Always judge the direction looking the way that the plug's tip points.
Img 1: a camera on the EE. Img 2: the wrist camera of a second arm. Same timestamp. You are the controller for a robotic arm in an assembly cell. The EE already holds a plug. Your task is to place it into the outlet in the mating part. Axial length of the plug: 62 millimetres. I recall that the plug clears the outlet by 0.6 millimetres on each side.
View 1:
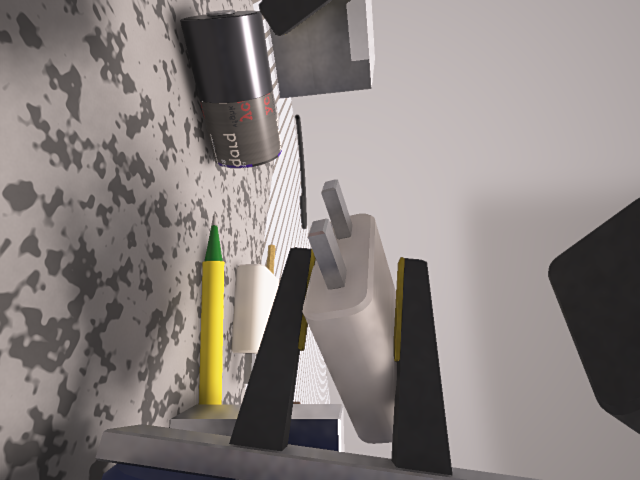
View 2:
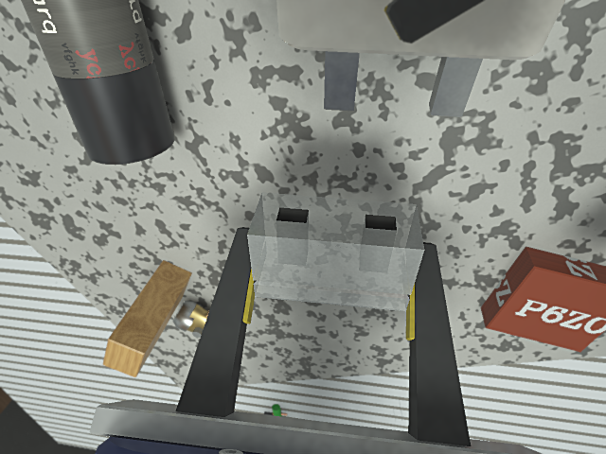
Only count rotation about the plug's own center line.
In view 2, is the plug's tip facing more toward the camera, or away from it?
Away
